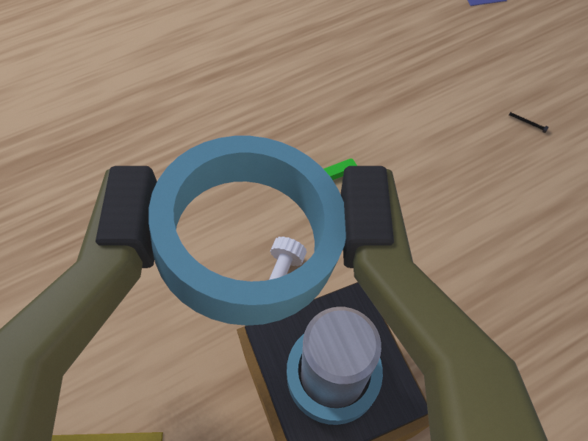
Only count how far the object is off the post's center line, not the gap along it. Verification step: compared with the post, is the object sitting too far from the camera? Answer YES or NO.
NO

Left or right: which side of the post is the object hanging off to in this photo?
left

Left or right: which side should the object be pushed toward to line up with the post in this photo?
right

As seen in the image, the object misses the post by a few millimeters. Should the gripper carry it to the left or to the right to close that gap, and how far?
To the right, 26 mm

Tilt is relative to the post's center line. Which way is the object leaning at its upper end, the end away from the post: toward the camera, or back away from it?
Back away from it

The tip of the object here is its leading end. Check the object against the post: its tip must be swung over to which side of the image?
Right

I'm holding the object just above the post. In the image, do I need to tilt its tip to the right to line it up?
Yes
